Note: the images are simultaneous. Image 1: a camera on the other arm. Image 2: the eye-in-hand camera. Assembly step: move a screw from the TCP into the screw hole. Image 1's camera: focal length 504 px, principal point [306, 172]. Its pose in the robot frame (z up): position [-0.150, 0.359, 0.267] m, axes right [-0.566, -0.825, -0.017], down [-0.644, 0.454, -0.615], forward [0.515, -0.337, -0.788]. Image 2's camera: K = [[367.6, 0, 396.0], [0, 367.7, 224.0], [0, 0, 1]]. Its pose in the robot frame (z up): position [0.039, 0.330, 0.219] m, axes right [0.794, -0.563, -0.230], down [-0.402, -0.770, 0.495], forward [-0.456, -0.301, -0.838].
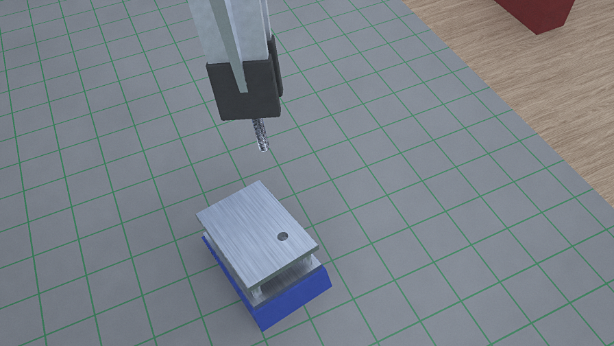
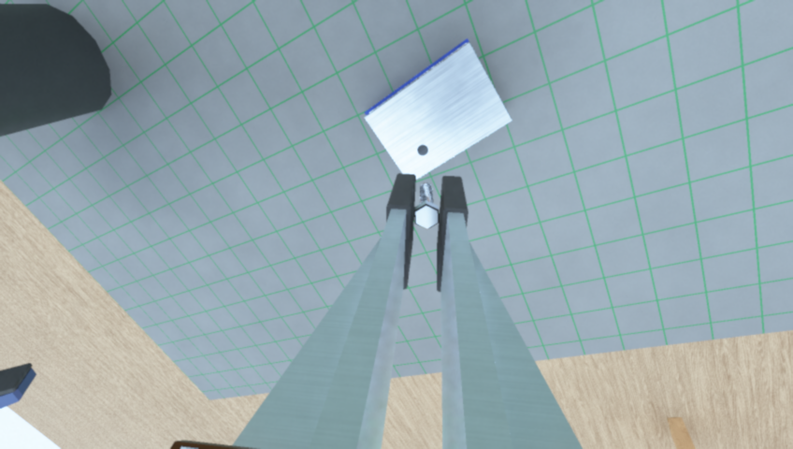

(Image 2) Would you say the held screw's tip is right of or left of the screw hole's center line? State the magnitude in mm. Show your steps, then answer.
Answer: Leading end at [426, 188], screw hole at [422, 150]
Gap along the axis ≈ 60.9 mm
Pushed straight in, it lands at [429, 150]
Its miss has a component of 6.4 px right
Scale that way ≈ 1.86 px/mm
Offset = 6.4 / 1.86 = 3.4 mm
Answer: 3.4 mm right
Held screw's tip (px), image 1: [264, 148]
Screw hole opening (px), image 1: [282, 236]
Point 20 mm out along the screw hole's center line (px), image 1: [277, 212]
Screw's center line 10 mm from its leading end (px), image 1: [260, 131]
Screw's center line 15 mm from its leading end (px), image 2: [426, 201]
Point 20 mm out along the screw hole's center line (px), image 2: [421, 160]
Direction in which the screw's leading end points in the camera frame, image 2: [0.07, -0.40, 0.91]
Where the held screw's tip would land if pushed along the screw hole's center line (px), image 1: [282, 231]
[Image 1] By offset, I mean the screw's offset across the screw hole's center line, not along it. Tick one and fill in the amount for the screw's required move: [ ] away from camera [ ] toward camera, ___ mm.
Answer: Toward camera, 3.4 mm
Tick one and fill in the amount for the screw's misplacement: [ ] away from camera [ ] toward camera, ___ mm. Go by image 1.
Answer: Away from camera, 3.4 mm
